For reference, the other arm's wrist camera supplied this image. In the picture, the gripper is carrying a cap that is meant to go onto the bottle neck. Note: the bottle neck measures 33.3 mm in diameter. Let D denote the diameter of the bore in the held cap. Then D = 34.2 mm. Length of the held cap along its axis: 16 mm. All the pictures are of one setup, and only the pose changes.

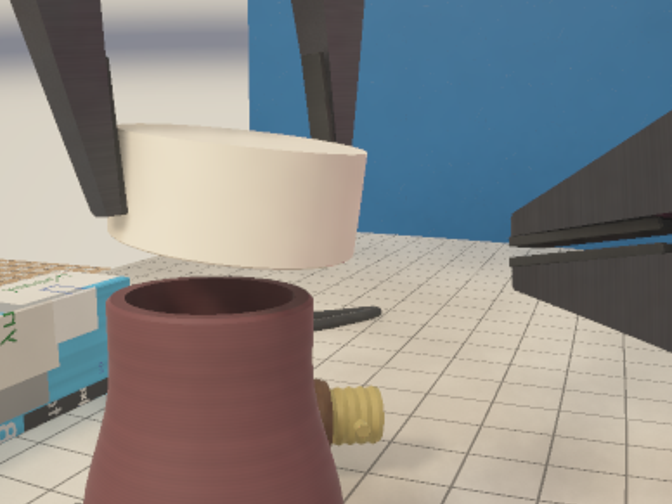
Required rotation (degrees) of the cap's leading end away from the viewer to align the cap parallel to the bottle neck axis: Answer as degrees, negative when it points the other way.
-3
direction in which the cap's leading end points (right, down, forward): [-0.10, 0.95, 0.29]

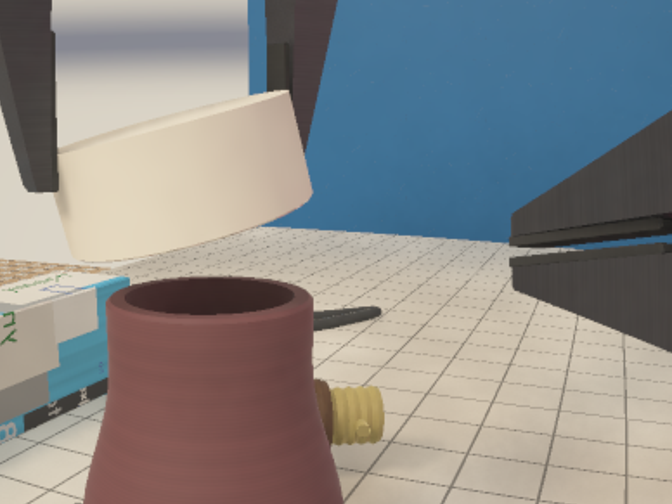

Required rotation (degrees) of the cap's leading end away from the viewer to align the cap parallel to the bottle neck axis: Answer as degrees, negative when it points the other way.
-4
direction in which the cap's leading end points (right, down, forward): [0.24, 0.92, 0.30]

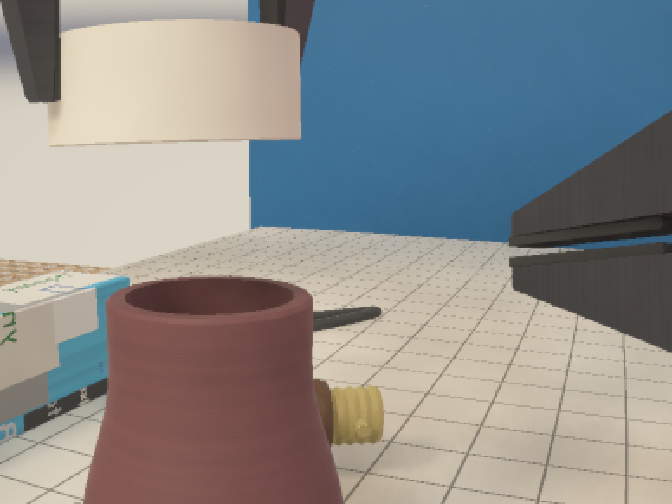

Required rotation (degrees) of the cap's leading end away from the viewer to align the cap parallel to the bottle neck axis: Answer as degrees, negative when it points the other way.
+1
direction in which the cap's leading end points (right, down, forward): [0.02, 0.97, 0.23]

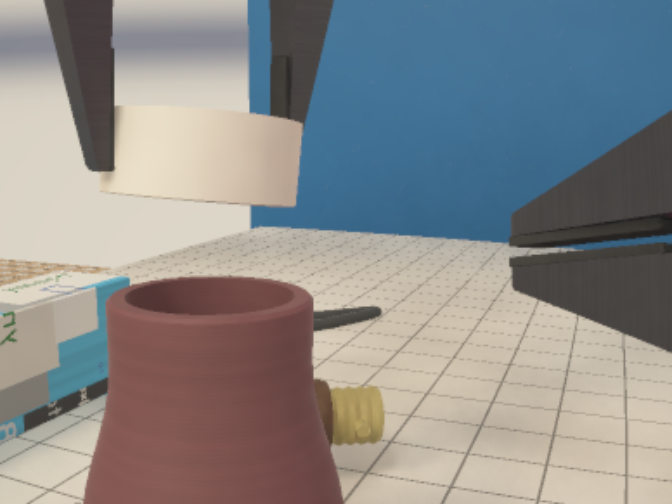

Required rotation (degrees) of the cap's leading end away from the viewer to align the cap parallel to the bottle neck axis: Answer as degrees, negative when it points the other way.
+3
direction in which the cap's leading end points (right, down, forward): [-0.08, 0.98, 0.17]
